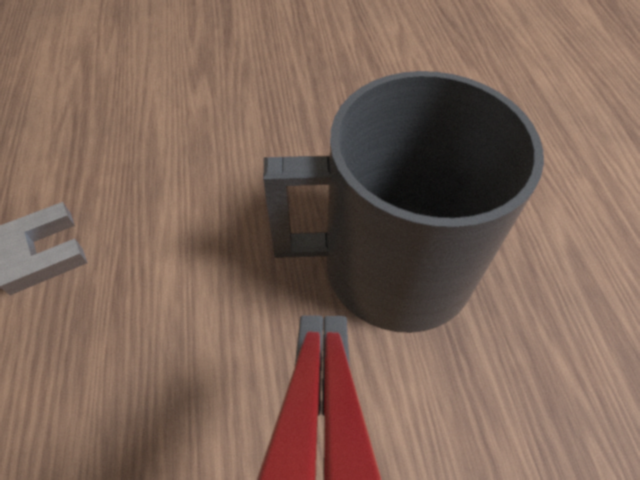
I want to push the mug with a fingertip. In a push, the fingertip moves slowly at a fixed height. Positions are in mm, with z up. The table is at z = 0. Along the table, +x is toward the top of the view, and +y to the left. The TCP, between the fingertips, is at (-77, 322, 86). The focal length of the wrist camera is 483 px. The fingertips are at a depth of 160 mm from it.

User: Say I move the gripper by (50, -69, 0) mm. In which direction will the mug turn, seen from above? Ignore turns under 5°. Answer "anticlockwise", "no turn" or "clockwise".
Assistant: anticlockwise

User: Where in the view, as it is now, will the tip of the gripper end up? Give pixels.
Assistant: (501, 208)

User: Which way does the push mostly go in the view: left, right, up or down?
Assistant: right

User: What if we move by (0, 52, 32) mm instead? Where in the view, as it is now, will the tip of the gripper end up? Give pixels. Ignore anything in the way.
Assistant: (135, 283)

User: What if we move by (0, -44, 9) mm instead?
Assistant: (462, 318)

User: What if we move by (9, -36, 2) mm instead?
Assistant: (429, 301)

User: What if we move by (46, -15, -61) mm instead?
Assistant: (352, 288)

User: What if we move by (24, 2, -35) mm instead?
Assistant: (317, 306)

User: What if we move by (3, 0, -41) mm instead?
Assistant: (322, 360)

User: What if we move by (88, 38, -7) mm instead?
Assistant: (237, 148)

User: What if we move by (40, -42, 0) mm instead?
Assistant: (433, 228)
